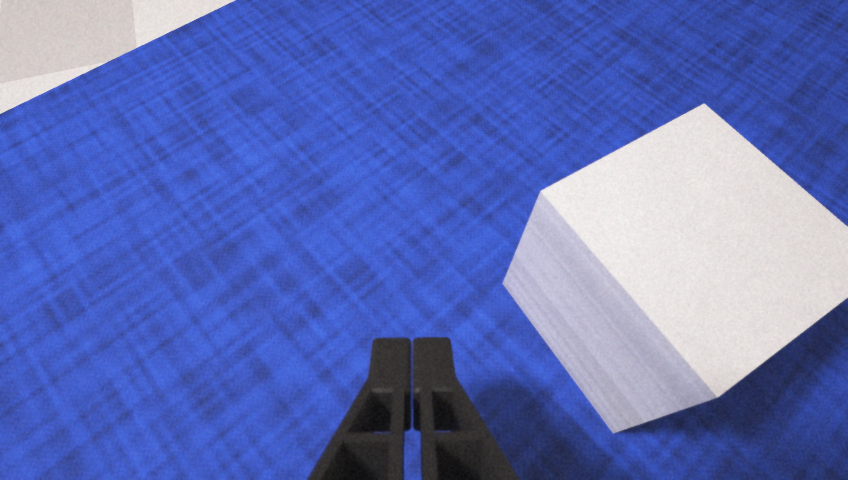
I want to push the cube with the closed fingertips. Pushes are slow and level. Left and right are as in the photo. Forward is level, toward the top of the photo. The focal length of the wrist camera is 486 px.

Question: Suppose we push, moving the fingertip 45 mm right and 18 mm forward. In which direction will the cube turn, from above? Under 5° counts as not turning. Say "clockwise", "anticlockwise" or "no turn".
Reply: no turn

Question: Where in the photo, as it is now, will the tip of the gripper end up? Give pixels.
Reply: [617, 276]

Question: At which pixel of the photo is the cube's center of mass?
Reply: [656, 275]

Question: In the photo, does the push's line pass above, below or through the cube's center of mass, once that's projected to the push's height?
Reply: Through it

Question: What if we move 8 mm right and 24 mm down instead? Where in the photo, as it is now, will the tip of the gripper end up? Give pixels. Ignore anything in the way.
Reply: [444, 382]

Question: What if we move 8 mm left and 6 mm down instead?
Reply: [372, 363]
